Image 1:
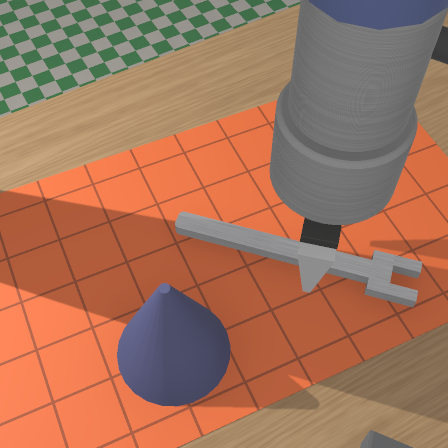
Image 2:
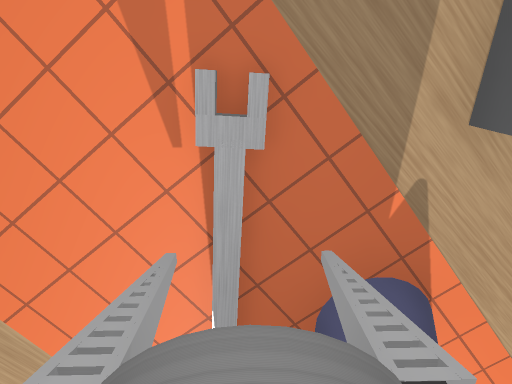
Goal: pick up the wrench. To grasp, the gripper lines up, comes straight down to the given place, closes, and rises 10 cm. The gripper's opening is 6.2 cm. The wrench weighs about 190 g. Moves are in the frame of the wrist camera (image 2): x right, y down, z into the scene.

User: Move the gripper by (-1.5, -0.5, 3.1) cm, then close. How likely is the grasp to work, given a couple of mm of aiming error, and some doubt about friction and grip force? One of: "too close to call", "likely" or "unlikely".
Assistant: too close to call
